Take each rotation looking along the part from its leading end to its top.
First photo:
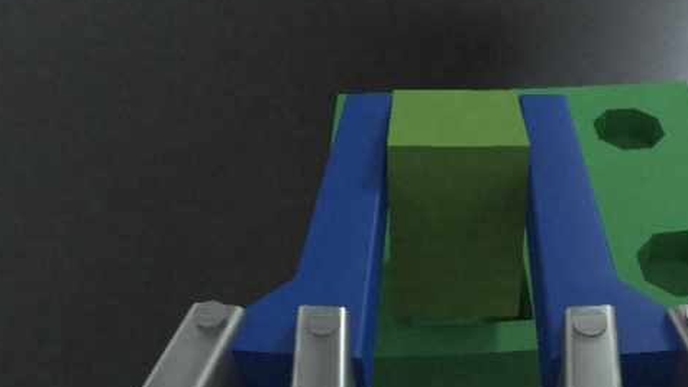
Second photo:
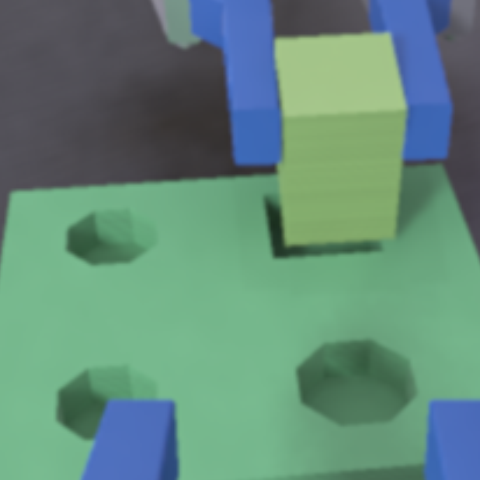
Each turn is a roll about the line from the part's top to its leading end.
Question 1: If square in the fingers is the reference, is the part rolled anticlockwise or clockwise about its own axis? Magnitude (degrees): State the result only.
2° clockwise

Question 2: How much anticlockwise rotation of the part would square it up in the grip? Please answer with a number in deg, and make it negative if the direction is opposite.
+2
